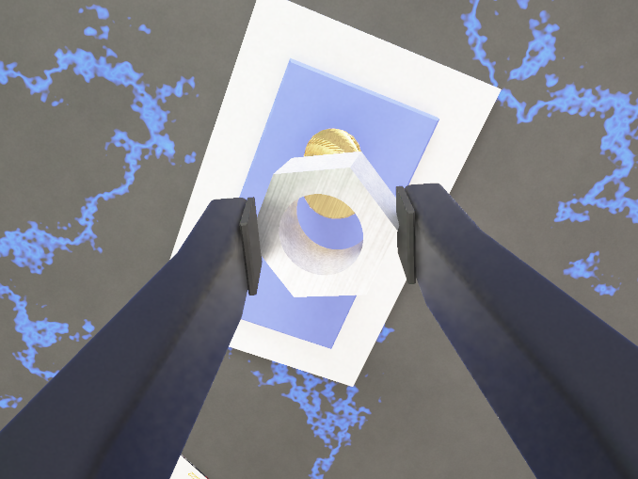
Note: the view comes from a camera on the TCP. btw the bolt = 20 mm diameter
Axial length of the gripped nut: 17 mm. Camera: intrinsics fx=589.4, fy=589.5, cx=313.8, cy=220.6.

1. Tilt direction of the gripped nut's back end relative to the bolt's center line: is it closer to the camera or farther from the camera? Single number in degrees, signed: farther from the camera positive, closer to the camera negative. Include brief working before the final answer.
Leading end at (334, 213)
10 mm back along its center line: (326, 225)
If it were straight, that would be at (336, 227)
The difference has a component of 2.2 px closer to the camera
At about 3.7 px/mm, that's 2.2 / 3.7 = 0.6 mm
Its back end leans asin(0.6 / 10) = 3° that way, so its leading end points farther from the camera
=> -3
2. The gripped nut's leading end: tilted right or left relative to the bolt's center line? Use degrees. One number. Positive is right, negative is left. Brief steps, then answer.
Leading end at (334, 213)
10 mm back along its center line: (326, 225)
If it were straight, that would be at (336, 227)
The difference has a component of 9.2 px left
At about 3.99 px/mm, that's 9.2 / 3.99 = 2.3 mm
Its back end leans asin(2.3 / 10) = 13° that way, so its leading end points right
=> 13
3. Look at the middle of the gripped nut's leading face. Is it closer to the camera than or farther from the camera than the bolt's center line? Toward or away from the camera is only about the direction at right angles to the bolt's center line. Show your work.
Leading end at (334, 213), bolt at (336, 188)
Gap along the axis ≈ 14.4 mm
Pushed straight on, it lands at (332, 195)
Its miss has a component of 6.7 px farther from the camera
Scale that way ≈ 3.29 px/mm
Offset = 6.7 / 3.29 = 2.0 mm
=> Farther
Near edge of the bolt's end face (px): (333, 158)
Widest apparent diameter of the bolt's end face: 63 px
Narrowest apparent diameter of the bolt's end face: 59 px
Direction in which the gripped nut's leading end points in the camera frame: [0.23, -0.33, 0.92]
